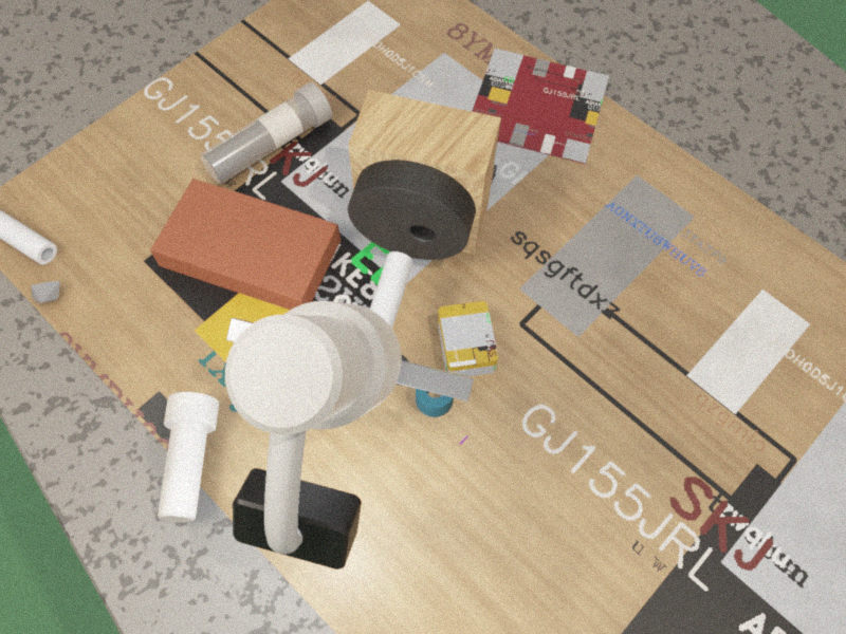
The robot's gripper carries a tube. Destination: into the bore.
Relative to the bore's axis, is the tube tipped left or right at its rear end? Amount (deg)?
0°
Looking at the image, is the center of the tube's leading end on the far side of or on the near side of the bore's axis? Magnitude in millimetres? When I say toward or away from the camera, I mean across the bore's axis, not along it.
4.0 mm to the near side
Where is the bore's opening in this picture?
(422, 233)
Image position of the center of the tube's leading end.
(400, 259)
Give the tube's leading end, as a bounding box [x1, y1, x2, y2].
[387, 251, 412, 266]
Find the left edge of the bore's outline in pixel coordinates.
(409, 229)
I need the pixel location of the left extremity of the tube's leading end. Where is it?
(387, 255)
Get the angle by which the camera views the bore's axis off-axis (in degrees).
59
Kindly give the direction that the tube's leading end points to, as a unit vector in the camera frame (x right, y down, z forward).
[0.26, -0.87, 0.42]
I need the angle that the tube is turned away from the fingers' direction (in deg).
64
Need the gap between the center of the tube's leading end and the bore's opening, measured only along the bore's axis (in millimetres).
24.4
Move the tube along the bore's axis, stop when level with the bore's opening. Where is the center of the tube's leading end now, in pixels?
(410, 226)
